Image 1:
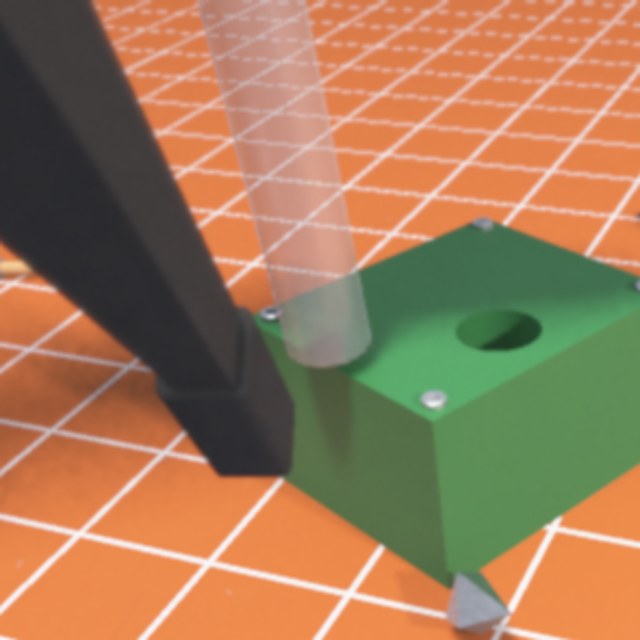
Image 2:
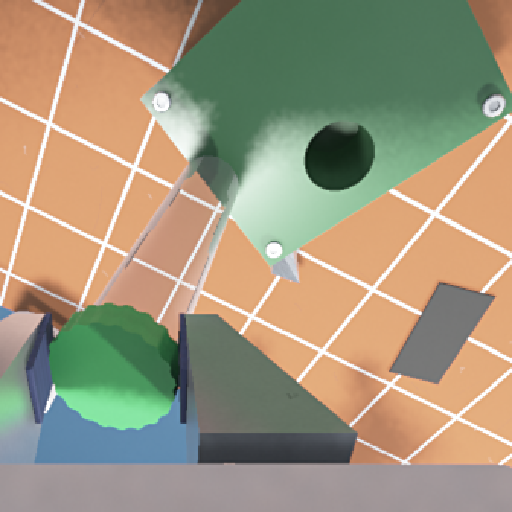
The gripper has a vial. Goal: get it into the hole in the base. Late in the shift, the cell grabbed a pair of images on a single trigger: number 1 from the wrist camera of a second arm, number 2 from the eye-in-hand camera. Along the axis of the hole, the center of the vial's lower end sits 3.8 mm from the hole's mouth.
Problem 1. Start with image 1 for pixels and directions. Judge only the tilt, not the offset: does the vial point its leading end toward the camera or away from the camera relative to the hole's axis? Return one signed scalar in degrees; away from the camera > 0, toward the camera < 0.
1

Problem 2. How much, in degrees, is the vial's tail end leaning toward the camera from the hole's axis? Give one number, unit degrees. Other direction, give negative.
1

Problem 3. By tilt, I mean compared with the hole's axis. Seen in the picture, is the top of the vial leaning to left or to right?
left

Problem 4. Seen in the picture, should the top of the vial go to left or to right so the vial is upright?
right

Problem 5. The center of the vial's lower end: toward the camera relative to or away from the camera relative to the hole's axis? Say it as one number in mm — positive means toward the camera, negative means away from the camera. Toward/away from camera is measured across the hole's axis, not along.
8.7

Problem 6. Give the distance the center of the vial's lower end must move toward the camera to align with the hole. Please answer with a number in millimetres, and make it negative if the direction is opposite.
-8.7
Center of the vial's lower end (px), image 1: (330, 347)
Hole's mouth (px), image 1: (498, 330)
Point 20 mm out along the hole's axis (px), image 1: (495, 258)
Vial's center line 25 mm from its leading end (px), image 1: (309, 254)
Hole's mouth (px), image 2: (338, 157)
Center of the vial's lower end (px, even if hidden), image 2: (209, 185)
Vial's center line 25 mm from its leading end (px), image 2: (195, 211)
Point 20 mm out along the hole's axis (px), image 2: (343, 175)
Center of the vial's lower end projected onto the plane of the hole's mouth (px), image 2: (210, 182)
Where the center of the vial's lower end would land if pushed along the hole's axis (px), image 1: (332, 361)
